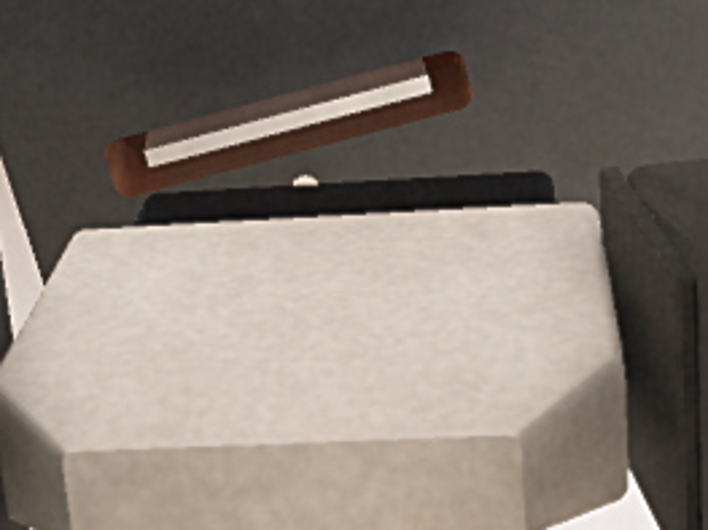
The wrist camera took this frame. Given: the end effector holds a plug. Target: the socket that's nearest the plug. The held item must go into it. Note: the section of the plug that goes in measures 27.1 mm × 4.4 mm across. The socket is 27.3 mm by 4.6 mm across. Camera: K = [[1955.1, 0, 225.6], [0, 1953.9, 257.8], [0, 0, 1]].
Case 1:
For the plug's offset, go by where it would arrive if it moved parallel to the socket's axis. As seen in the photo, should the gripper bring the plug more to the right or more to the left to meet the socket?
It should bring it more to the left.

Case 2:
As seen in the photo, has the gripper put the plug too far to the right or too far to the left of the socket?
It has put it too far to the right.

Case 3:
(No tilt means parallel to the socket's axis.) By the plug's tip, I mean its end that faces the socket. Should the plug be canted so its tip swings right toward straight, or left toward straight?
Left

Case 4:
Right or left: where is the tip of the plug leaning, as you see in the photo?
right

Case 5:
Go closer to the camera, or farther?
Closer.

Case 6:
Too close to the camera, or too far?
Too far.

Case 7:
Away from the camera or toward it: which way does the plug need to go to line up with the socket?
toward

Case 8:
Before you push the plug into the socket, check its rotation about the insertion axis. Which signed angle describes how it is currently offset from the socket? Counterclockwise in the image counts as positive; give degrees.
-10°
